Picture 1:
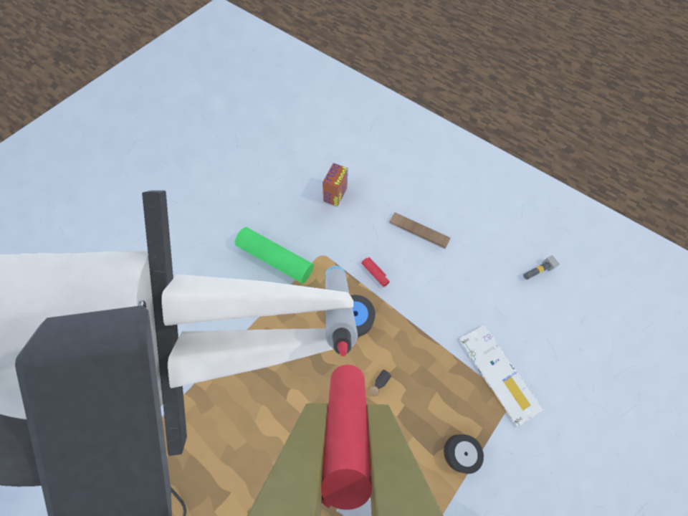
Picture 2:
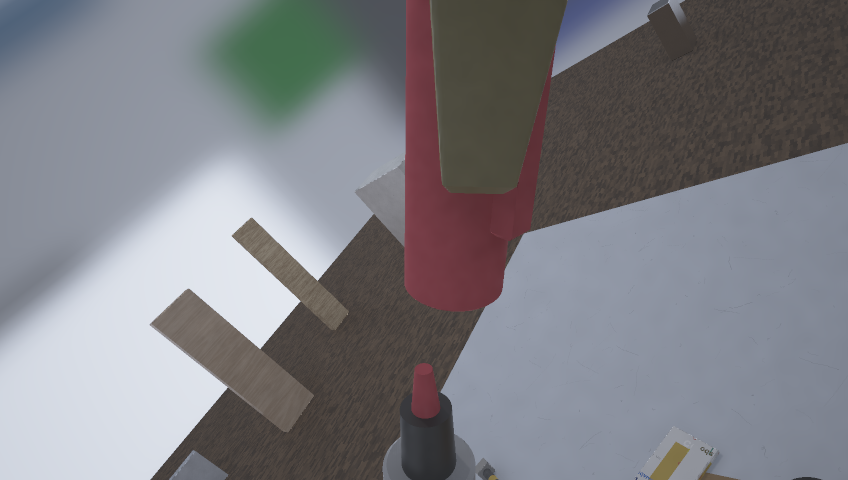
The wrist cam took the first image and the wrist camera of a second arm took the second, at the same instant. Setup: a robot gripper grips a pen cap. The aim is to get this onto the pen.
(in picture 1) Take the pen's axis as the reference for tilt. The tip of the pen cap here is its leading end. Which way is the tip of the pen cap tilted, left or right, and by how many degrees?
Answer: Right, 4 degrees
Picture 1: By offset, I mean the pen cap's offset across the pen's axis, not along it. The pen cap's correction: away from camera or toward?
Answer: Toward the camera.
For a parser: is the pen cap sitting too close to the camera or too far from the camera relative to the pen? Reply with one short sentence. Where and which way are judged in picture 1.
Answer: It is too far from the camera.
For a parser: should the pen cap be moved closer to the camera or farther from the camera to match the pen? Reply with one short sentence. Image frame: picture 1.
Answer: It should be moved closer to the camera.
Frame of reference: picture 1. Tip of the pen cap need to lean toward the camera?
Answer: No
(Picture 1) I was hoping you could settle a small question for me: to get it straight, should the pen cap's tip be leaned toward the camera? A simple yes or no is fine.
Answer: No
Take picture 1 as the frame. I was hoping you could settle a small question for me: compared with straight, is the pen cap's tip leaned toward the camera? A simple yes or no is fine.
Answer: Yes
